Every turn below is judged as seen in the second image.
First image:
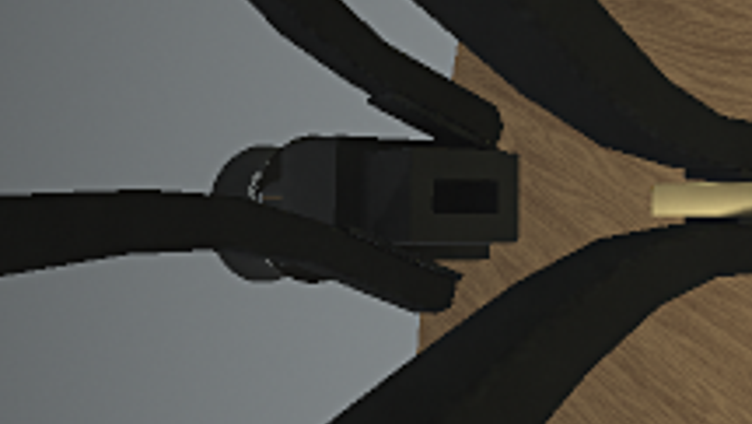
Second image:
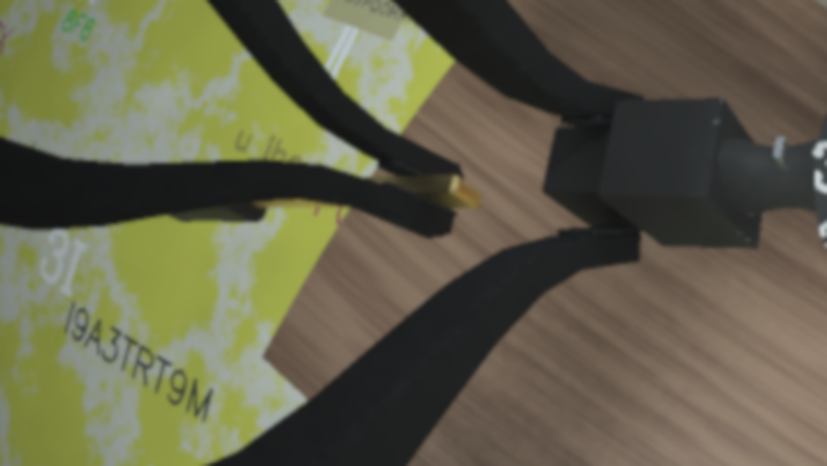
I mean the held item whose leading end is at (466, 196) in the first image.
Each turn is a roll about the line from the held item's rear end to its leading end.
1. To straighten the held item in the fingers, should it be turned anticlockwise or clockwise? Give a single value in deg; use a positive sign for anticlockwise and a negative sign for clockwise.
20
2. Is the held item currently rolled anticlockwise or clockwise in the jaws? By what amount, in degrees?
Clockwise, 20 deg
